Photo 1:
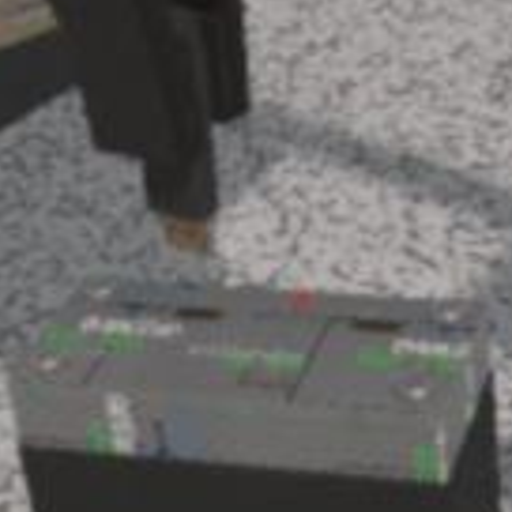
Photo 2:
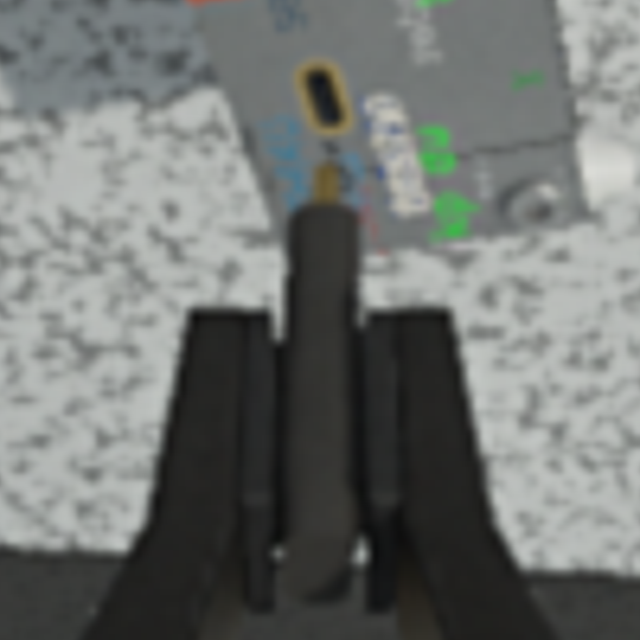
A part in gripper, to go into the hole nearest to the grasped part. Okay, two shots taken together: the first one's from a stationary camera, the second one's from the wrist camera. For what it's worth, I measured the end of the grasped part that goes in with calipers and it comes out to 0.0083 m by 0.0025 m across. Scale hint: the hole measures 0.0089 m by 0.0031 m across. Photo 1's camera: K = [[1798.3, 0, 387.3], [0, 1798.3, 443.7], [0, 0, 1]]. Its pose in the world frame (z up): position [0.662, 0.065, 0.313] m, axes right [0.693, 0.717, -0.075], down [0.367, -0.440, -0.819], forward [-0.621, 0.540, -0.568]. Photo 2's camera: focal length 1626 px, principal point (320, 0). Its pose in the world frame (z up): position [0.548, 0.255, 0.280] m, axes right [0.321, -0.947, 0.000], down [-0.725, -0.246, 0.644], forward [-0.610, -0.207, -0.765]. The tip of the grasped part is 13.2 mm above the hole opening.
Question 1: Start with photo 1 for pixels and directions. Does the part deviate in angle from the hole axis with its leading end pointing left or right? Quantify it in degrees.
Left, 3°

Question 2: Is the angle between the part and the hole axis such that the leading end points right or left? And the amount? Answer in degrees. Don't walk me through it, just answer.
Left, 3°

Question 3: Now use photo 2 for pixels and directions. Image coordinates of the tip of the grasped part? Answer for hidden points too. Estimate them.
(325, 193)

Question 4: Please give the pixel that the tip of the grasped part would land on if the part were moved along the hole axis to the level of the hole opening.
(325, 98)

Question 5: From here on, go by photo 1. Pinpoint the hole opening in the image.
(197, 313)

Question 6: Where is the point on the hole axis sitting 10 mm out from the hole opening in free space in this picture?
(189, 262)

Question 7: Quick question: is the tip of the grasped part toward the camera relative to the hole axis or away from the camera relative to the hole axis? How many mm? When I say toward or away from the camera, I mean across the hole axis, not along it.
Toward, 0.1 mm

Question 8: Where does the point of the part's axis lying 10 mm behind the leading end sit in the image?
(181, 192)

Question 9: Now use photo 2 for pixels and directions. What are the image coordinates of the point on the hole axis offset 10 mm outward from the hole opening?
(324, 168)

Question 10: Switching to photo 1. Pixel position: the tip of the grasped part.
(186, 246)

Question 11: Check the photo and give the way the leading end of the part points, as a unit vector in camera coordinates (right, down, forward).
[0.03, 0.82, 0.57]

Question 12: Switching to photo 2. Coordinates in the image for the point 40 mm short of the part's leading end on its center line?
(316, 558)

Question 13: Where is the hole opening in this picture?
(324, 98)

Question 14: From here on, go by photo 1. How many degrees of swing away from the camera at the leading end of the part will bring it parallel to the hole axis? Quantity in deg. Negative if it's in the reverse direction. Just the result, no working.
-1

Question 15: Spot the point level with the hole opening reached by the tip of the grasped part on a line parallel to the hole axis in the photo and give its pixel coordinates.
(197, 314)

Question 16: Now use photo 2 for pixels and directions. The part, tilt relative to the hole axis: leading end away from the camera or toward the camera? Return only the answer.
Away

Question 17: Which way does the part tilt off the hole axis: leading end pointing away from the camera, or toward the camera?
Away
